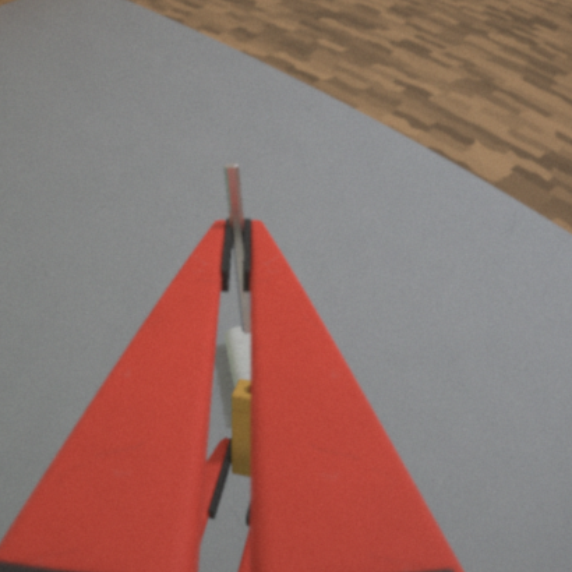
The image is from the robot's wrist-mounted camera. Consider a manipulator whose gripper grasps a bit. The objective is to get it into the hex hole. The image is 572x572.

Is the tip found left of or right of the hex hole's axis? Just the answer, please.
Left
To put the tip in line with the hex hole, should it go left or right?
Right
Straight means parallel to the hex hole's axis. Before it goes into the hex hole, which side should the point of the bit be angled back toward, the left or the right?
It should be angled back toward the left.
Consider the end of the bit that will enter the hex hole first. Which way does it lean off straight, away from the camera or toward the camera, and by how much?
Toward the camera, 2°
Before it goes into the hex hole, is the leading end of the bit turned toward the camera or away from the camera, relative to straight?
toward
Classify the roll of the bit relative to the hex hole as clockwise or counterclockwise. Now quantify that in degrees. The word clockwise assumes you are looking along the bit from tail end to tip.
Unclear from this view: somewhere between 7° counterclockwise and 49° counterclockwise. I'd look again from closer, or from another side.
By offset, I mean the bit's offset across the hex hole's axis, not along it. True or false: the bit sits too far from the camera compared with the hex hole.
False
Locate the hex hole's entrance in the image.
(250, 389)
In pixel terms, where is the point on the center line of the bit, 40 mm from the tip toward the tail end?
(234, 198)
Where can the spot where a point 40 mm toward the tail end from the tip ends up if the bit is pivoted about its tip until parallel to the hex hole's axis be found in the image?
(251, 199)
